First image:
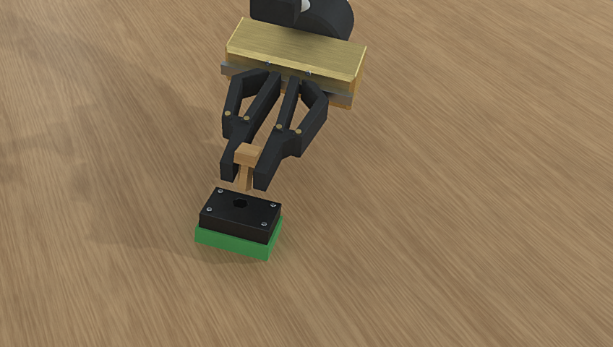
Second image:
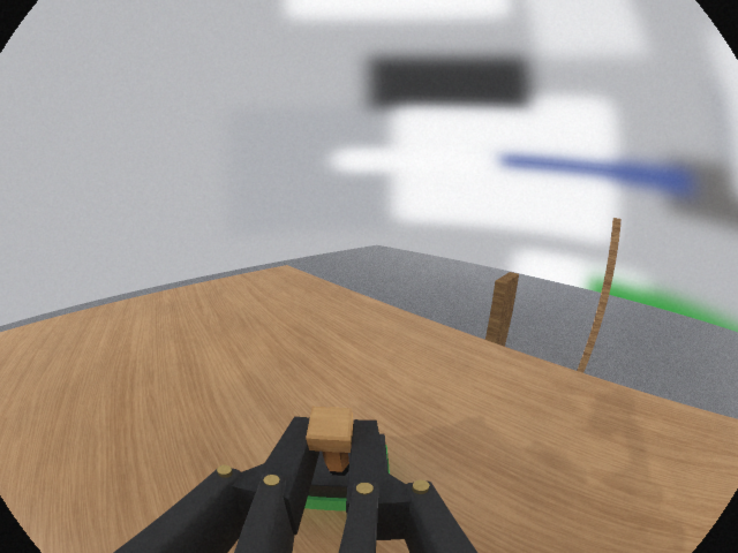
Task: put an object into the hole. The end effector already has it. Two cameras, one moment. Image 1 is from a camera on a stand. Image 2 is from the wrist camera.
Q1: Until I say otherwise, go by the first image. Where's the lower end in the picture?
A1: (243, 187)
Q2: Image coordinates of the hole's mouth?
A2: (240, 202)
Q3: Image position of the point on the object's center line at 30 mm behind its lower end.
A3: (248, 152)
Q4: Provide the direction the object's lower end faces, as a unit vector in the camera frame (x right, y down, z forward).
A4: [-0.16, 0.86, 0.49]
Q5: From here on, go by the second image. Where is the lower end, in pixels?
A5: (336, 462)
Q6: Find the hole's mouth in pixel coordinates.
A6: (339, 466)
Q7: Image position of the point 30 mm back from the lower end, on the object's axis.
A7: (330, 426)
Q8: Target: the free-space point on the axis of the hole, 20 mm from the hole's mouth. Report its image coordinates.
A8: (336, 443)
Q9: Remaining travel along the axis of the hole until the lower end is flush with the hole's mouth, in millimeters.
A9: 11 mm
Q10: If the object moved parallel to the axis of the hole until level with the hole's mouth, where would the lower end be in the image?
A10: (338, 474)
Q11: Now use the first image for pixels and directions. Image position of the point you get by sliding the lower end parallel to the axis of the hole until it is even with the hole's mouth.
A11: (242, 199)
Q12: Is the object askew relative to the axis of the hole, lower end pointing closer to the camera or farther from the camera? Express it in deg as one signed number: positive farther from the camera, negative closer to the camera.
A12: -5
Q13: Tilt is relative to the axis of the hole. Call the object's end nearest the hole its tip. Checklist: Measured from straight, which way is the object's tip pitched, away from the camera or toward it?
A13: The tip is pitched 5° toward the camera.
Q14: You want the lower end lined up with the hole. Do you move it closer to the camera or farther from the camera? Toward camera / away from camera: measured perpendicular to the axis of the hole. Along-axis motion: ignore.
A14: closer
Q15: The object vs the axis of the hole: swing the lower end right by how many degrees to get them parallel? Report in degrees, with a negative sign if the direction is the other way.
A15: 1
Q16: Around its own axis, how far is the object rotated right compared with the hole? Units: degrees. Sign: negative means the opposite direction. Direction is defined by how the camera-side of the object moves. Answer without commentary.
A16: -1
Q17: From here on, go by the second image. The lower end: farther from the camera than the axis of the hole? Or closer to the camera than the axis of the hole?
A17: closer
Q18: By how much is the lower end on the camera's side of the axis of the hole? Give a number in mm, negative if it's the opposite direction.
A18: 5
